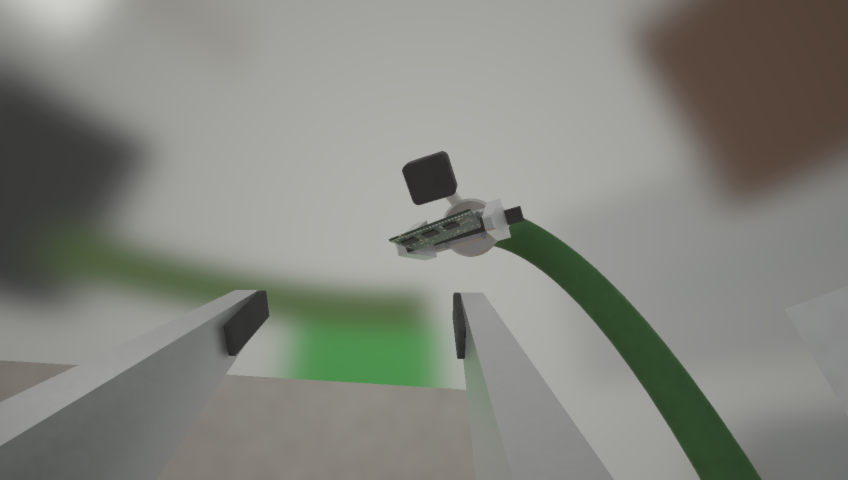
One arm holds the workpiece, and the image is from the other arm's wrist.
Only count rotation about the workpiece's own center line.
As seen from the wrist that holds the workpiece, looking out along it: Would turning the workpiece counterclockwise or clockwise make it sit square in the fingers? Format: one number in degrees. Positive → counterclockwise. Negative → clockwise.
4
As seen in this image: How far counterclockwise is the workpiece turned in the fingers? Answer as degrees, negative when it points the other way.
4
